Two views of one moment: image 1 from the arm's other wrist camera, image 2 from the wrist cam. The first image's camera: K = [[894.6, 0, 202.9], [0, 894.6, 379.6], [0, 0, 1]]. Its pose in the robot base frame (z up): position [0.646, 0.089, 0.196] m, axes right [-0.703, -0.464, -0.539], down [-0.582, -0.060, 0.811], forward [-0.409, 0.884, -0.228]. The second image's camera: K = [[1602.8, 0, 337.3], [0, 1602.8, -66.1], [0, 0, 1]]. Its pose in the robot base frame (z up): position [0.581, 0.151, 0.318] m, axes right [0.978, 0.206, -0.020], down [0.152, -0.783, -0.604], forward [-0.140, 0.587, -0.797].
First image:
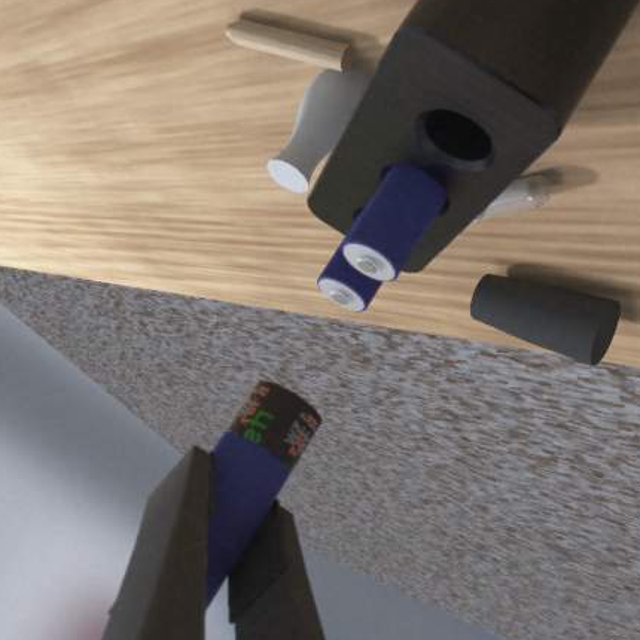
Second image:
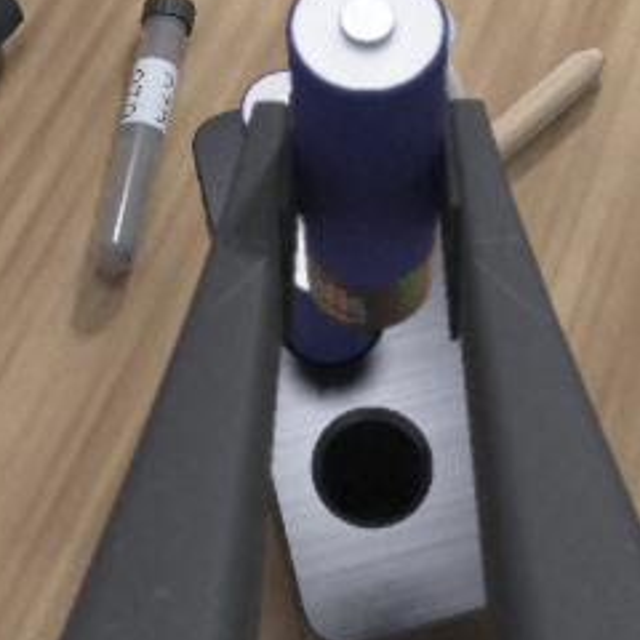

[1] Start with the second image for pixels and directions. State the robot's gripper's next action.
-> It's lined up and straight, so guide it straight in.
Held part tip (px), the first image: [289, 400]
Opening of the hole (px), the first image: [454, 141]
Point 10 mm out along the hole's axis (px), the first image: [430, 178]
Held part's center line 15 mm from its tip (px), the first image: [247, 468]
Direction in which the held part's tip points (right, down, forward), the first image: [0.54, -0.81, 0.24]
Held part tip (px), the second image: [370, 271]
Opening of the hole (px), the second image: [372, 466]
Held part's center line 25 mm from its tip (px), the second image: [368, 163]
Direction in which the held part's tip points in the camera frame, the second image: [0.02, 0.60, 0.80]
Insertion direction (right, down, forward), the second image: [0.02, 0.60, 0.80]
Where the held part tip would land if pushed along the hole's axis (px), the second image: [371, 466]
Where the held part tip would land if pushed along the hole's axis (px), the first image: [454, 141]
